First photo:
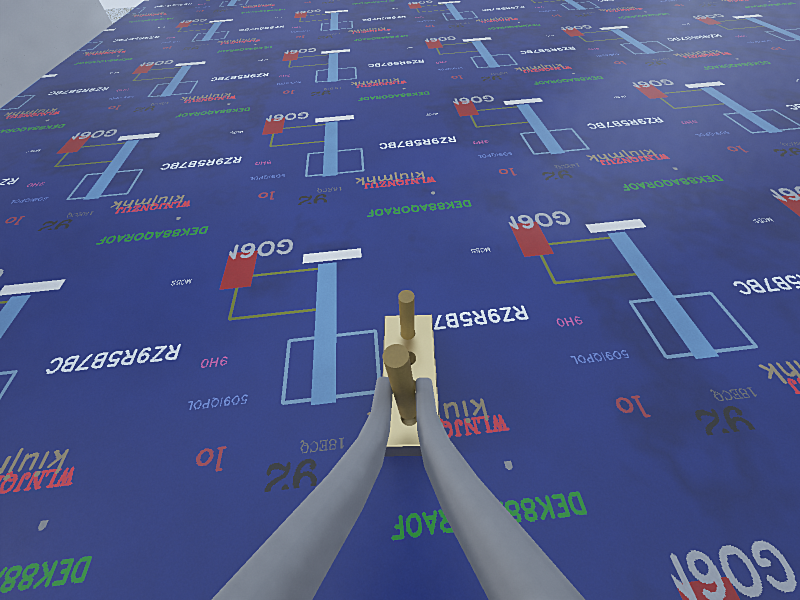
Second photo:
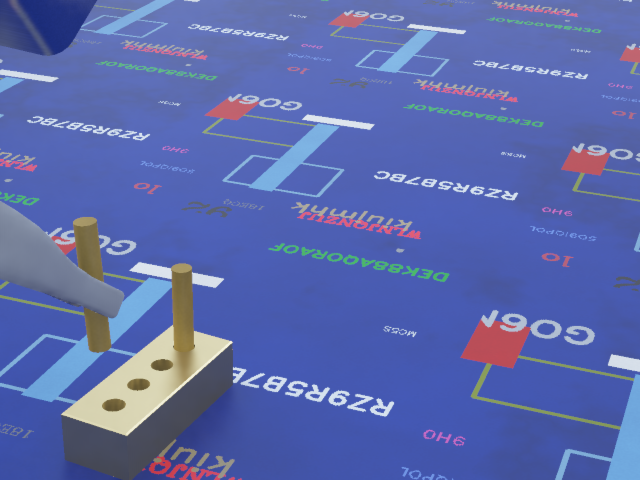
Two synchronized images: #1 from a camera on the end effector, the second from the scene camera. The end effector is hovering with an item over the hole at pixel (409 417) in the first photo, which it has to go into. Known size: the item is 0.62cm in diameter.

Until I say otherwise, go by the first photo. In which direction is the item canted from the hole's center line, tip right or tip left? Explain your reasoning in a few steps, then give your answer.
Tip at (408, 409)
30 mm back along its center line: (398, 368)
If it were straight, that would be at (405, 368)
The difference has a component of 7.2 px left
At about 4.04 px/mm, that's 7.2 / 4.04 = 1.8 mm
Its tail end leans asin(1.8 / 30) = 3° that way, so its tip points right
So: right
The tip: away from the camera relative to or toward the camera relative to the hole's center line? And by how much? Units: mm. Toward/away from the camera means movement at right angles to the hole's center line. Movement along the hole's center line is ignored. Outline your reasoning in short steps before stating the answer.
The first photo: tip at (408, 409), hole at (409, 417)
The second photo: tip at (100, 347), hole at (114, 405)
Let g be the gap along the axis, d the offset away from the first photo's camera, and s the offset to the right in the first photo
s ≈ -0.2 mm
In the first photo it looks 2.2 mm out along the axis: 0.31 g + 0.95 d = 2.2
In the second photo it looks 15.8 mm out along the axis: 0.84 g + 0.45 d - 0.31 s = 15.8
Solving: g = 21.2 mm, d = -4.6 mm
So: 4.6 mm toward
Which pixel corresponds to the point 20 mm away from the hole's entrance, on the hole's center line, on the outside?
(408, 397)
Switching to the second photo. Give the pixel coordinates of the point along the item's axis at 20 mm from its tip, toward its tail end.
(92, 280)
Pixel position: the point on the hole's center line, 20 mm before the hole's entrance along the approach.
(110, 343)
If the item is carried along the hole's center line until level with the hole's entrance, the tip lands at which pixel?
(104, 412)
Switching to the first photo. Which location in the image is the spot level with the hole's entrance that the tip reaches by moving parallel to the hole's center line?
(409, 429)
